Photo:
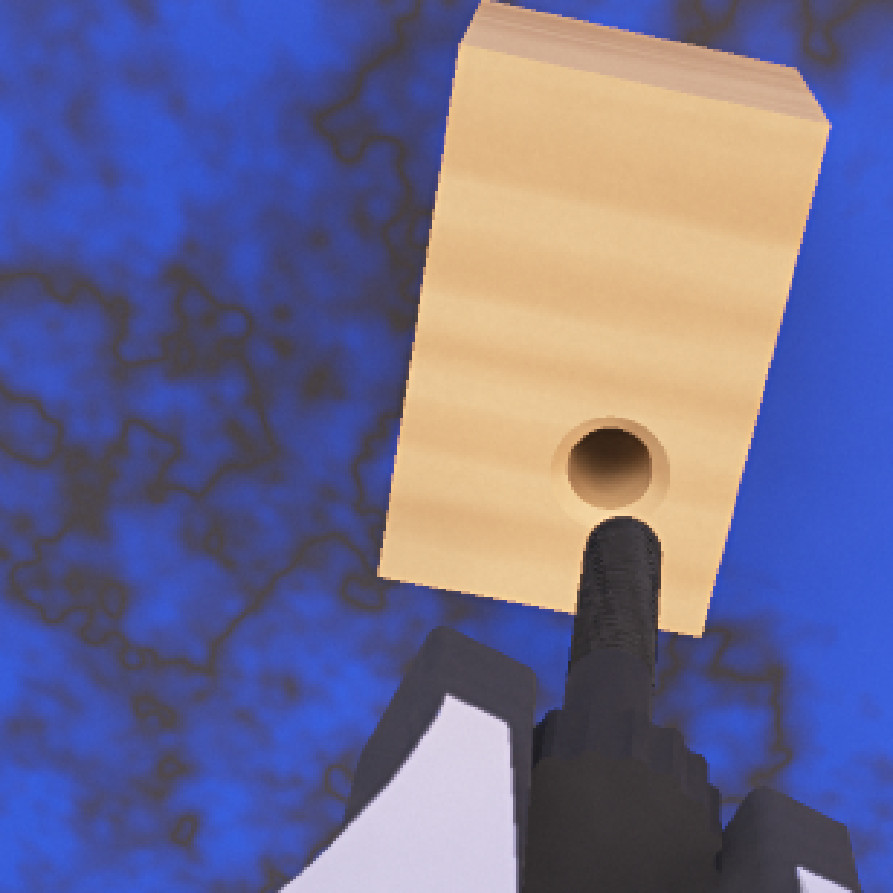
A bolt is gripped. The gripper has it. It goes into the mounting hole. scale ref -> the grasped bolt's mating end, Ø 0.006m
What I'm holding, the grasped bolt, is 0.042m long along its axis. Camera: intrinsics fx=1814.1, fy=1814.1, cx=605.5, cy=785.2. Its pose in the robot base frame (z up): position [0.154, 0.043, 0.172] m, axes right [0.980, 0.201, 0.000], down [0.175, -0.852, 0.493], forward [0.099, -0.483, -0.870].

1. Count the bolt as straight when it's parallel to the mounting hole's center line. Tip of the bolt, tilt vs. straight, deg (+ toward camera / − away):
2.5°

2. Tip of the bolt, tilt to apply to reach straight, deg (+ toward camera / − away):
-2.5°

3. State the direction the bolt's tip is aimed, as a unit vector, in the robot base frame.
[0.04, 0.05, -1.00]

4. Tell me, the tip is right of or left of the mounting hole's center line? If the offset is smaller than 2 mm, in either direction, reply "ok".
ok

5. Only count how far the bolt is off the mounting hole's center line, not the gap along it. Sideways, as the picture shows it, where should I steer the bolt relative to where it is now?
Further left

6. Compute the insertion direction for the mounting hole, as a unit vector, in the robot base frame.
[0.00, 0.00, -1.00]

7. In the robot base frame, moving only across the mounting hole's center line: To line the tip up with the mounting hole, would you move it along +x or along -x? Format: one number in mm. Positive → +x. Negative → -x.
-1

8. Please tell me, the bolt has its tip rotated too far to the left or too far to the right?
Too far to the right.

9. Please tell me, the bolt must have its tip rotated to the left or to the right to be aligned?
To the left.

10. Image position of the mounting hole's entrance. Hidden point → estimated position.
[610, 474]

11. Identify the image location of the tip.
[623, 550]

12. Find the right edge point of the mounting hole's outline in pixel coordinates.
[653, 474]

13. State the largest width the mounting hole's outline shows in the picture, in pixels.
87 px

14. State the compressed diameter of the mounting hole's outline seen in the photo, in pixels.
82 px

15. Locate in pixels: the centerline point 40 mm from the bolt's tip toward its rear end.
[595, 845]

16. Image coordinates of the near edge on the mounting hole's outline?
[609, 433]

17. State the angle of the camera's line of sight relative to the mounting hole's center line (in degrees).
19.8°

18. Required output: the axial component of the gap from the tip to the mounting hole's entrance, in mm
15 mm

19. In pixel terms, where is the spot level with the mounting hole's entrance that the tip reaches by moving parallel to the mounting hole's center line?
[621, 480]

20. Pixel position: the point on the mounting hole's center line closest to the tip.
[610, 543]
